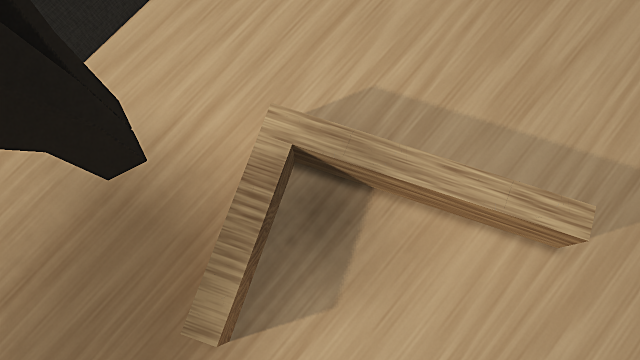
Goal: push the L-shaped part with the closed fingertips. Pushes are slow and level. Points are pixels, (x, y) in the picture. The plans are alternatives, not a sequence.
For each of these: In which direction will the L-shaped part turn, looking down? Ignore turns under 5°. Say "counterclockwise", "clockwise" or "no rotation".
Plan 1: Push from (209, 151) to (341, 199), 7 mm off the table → no rotation
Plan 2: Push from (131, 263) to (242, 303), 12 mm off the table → counterclockwise
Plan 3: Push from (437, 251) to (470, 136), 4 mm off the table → counterclockwise
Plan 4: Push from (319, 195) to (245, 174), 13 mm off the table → no rotation
